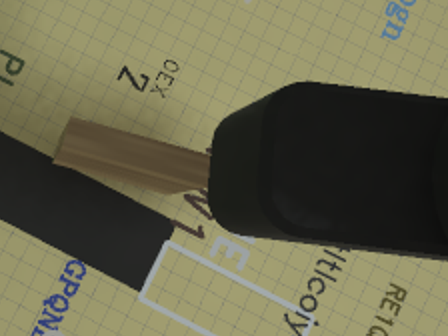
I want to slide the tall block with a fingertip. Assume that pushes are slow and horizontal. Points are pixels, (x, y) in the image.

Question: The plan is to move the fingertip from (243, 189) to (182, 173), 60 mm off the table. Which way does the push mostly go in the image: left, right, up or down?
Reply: left

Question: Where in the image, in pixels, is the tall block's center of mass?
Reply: (124, 160)

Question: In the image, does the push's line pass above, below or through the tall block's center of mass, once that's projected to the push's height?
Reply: Through it

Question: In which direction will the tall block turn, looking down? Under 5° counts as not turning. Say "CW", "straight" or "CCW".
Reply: straight
